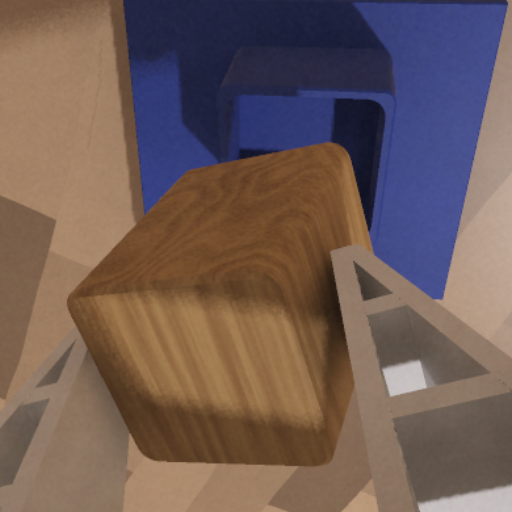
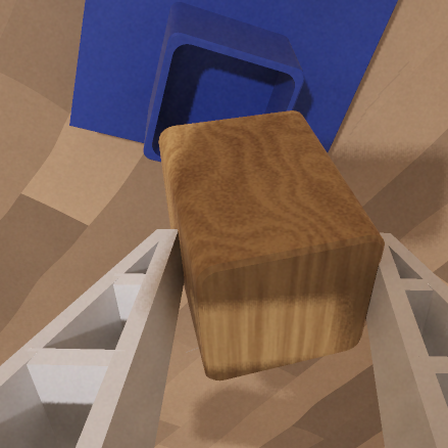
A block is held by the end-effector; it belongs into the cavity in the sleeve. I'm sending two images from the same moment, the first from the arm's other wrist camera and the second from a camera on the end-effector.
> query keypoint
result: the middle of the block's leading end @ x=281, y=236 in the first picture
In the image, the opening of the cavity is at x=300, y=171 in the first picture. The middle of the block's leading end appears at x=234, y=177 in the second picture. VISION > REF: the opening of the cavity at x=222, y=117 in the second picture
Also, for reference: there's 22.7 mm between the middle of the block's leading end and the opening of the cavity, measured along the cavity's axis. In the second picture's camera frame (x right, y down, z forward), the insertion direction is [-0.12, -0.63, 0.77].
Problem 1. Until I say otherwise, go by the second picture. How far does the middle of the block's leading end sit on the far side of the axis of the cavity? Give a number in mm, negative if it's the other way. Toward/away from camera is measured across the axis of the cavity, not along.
1.1
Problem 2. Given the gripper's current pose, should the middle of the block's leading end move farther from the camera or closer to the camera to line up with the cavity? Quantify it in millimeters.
1.1 mm closer
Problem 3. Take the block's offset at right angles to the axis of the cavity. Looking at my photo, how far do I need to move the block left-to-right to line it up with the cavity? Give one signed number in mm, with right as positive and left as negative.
-0.8 mm
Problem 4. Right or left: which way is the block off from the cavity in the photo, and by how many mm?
Right, 0.8 mm
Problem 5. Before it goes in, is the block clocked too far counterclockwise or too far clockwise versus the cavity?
counterclockwise
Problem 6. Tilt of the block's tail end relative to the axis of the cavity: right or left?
Right
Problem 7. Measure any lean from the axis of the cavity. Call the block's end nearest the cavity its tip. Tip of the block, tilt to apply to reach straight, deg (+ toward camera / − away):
-5°
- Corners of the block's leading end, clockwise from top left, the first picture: x=182, y=174, x=342, y=142, x=381, y=298, x=232, y=310
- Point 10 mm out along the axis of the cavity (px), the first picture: x=296, y=198
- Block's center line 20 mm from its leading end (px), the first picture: x=236, y=314
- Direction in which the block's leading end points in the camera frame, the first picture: [0.35, -0.55, 0.76]
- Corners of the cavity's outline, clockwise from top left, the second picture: x=176, y=39, x=299, y=77, x=259, y=180, x=149, y=154
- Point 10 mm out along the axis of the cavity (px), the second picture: x=224, y=139
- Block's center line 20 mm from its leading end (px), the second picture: x=264, y=252
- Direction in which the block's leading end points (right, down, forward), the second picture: [-0.28, -0.67, 0.68]
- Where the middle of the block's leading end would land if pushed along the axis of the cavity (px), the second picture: x=226, y=121
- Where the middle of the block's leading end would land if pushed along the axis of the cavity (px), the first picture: x=294, y=167
